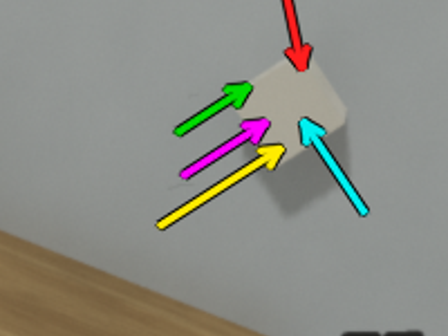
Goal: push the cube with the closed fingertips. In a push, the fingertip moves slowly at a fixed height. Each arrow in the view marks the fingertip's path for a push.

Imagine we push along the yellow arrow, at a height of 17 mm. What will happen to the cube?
It slides, and turns counterclockwise by about 40° (seen from above).
